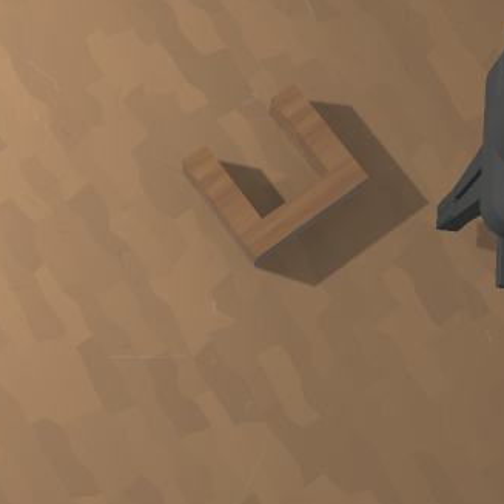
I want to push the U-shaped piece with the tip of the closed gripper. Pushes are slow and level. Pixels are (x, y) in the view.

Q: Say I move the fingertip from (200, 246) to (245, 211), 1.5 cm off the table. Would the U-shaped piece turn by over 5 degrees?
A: No
